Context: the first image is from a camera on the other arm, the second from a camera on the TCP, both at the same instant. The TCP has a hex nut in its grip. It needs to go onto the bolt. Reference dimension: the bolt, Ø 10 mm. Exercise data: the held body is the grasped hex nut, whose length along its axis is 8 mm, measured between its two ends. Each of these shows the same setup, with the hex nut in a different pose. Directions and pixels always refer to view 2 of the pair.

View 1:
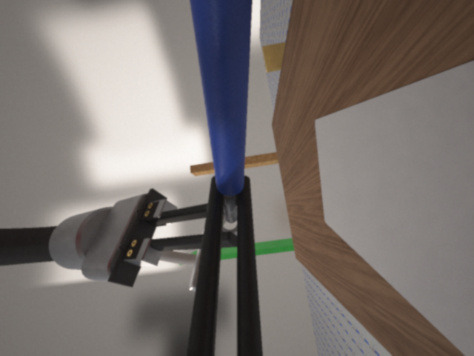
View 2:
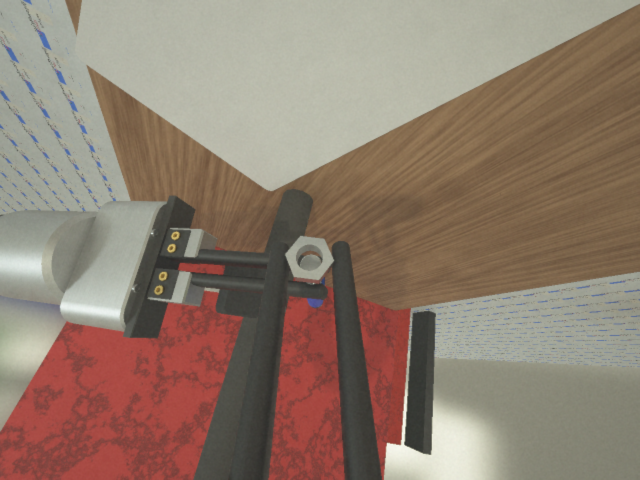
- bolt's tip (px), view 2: (311, 265)
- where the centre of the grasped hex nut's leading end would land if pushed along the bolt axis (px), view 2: (311, 268)

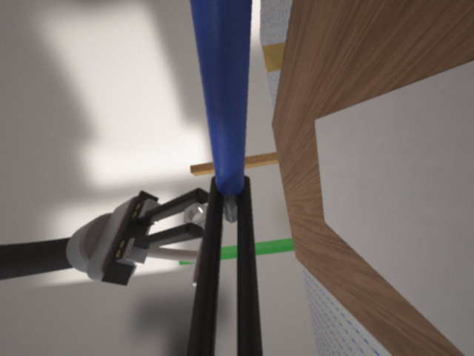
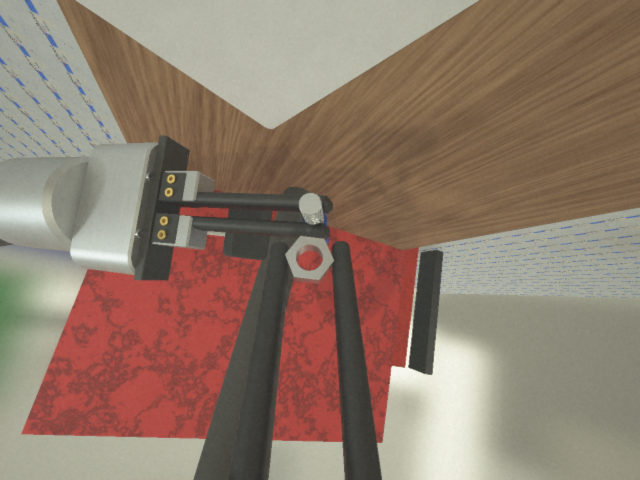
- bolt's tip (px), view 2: (310, 203)
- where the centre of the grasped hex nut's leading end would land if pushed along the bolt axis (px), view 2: (310, 263)

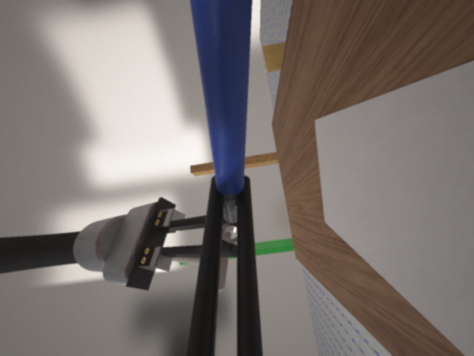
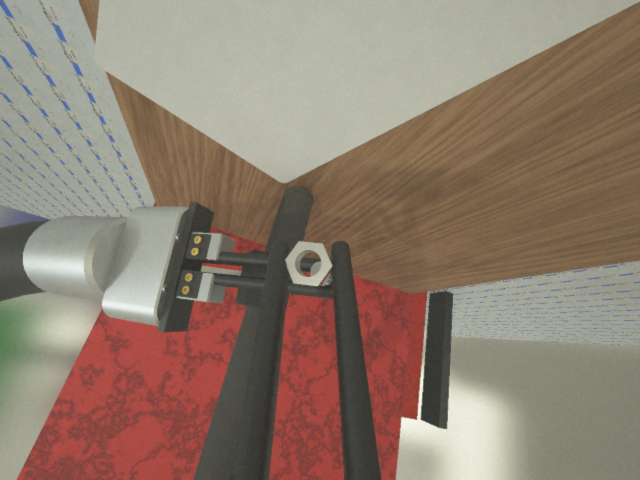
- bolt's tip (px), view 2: (320, 271)
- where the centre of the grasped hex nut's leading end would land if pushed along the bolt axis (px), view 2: (316, 272)

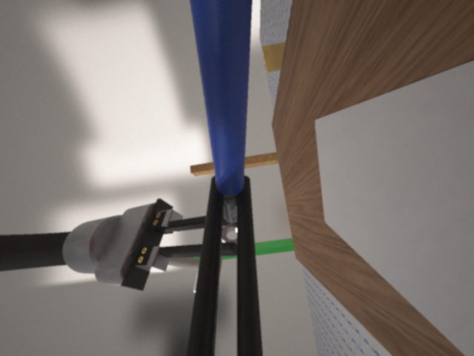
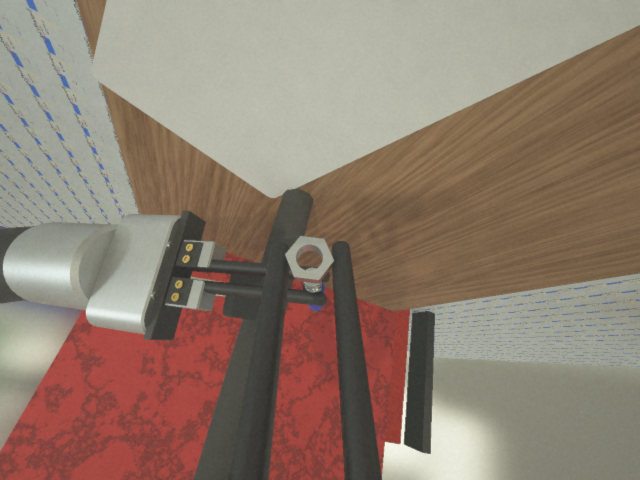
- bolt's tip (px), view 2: (312, 276)
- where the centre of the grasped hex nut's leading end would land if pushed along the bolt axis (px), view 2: (312, 276)

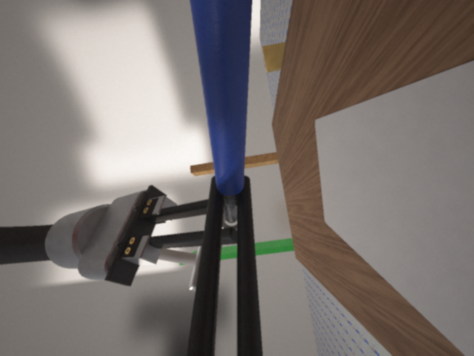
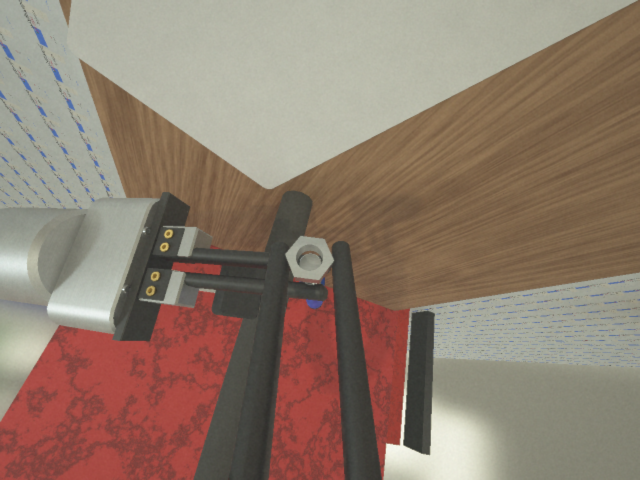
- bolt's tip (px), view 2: (310, 264)
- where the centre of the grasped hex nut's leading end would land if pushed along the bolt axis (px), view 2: (310, 264)
